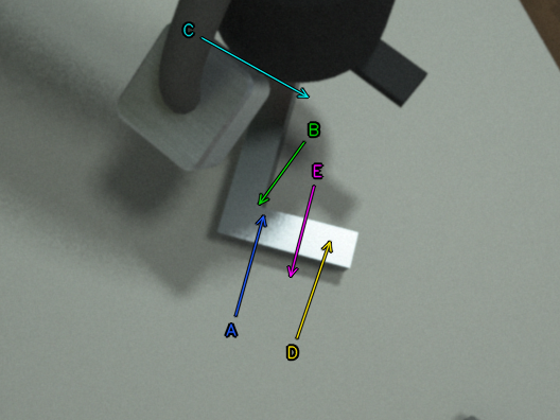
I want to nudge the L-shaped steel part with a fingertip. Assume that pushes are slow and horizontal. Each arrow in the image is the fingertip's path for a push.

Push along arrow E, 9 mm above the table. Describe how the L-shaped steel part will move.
It slides, and turns clockwise by about 20° (seen from above).

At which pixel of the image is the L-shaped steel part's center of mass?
(276, 178)

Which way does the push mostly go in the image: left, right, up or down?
down

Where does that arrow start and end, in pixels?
From (314, 186) to (290, 275)
